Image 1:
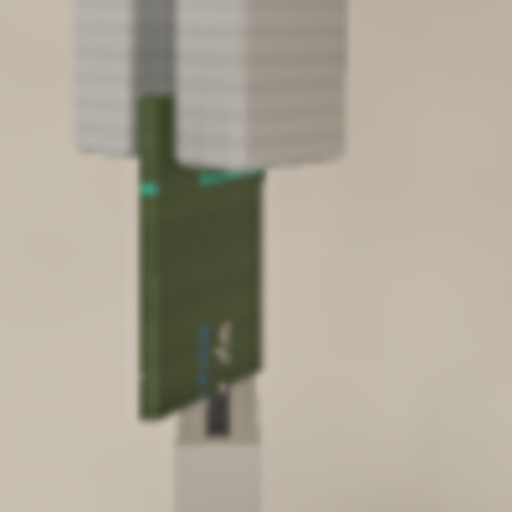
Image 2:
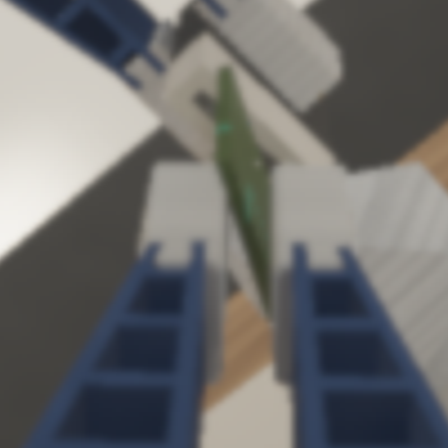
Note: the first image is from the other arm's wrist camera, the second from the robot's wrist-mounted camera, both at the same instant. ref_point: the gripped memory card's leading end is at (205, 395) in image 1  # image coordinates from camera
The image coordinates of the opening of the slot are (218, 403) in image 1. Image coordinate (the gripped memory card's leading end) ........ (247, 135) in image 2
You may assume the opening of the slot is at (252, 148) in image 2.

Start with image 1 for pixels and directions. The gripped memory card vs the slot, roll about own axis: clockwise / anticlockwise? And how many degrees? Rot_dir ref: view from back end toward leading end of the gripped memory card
clockwise, 27°
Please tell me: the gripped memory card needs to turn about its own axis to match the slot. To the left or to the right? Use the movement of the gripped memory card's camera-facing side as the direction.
right
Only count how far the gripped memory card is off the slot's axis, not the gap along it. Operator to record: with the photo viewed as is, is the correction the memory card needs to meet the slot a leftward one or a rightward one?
Rightward
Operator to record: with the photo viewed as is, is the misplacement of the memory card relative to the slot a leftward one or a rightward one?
Leftward
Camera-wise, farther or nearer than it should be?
Nearer
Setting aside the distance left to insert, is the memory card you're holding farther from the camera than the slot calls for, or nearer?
Nearer
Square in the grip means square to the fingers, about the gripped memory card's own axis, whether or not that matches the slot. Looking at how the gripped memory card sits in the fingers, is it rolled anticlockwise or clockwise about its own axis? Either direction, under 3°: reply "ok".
anticlockwise
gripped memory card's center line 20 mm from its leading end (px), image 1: (205, 207)
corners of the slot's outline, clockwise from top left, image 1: (207, 375), (230, 375), (232, 437), (204, 436)
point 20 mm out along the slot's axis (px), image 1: (220, 219)
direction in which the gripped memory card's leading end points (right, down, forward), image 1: [0.00, 0.99, 0.13]
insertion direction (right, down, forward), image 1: [-0.01, 0.99, 0.13]
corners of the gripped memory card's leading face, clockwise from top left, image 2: (218, 66), (231, 63), (276, 203), (263, 206)
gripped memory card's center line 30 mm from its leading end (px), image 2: (249, 233)
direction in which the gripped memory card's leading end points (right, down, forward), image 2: [0.01, -0.24, 0.97]
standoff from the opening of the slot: 1.6 mm
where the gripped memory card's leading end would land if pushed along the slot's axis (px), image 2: (247, 131)
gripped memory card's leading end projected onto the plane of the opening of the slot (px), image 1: (205, 409)
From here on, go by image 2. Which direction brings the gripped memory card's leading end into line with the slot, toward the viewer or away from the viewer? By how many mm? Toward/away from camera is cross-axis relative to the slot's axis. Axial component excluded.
away, 2.8 mm
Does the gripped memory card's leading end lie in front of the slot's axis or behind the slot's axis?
in front
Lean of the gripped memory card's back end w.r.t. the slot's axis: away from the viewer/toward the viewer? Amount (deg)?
0°
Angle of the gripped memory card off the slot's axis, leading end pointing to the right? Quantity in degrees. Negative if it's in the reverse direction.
0
